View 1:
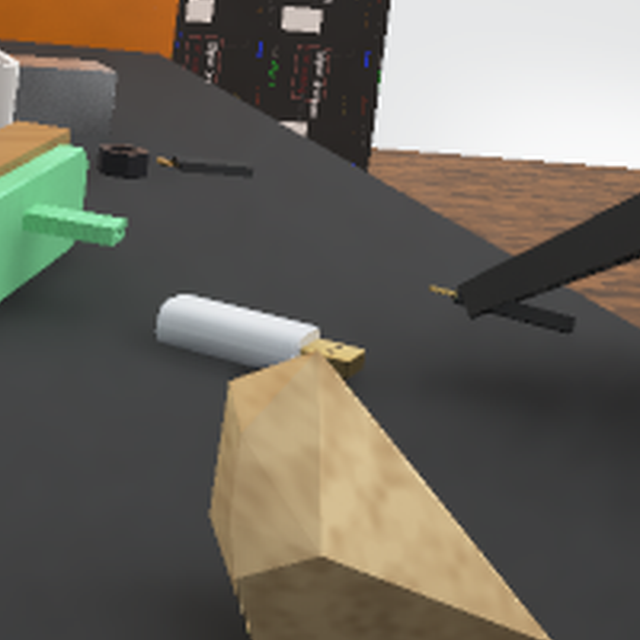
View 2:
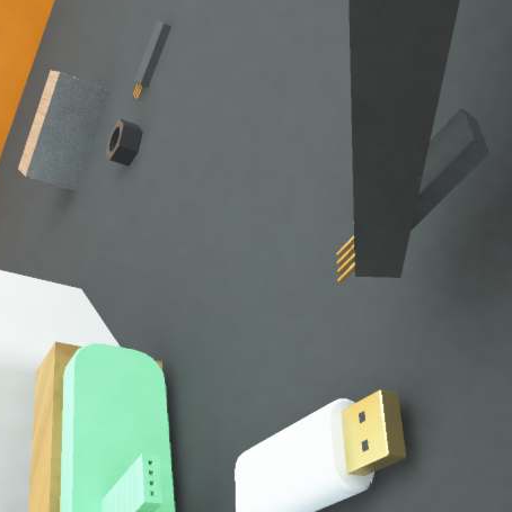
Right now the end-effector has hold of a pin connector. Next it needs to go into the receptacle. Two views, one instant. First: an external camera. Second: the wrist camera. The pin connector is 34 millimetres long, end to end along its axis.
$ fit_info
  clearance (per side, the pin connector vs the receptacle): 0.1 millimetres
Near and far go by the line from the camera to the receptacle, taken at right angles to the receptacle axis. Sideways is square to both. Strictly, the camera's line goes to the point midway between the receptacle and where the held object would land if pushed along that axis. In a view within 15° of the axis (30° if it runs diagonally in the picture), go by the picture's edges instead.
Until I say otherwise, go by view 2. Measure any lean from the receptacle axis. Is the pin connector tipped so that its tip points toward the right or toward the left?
Its tip points toward the left.

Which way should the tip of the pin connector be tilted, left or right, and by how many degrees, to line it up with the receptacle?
Right, 2 degrees

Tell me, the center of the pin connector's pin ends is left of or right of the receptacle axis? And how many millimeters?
0.0 mm

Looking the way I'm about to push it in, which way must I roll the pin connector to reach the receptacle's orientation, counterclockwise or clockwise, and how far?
Counterclockwise, 16°.

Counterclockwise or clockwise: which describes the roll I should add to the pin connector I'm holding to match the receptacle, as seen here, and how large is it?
Counterclockwise, 16°.

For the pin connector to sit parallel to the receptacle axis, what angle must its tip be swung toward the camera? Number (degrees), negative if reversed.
-6

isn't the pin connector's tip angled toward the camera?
yes
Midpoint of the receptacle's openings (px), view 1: (119, 232)
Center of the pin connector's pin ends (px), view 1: (429, 287)
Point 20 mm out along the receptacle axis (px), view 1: (198, 246)
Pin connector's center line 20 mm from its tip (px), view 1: (512, 310)
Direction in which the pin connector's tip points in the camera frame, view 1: [-0.96, -0.23, 0.16]
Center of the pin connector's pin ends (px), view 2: (339, 268)
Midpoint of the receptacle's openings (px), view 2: (152, 478)
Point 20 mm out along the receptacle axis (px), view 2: (192, 433)
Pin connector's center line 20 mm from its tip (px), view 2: (415, 190)
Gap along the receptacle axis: 76.3 mm
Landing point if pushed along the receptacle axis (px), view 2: (151, 477)
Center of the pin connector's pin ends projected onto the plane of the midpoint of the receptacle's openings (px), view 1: (119, 232)

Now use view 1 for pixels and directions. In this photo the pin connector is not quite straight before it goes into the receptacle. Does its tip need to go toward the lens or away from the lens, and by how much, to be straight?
Away from the lens, 4°

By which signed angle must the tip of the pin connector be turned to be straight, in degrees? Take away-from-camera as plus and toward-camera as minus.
+4°
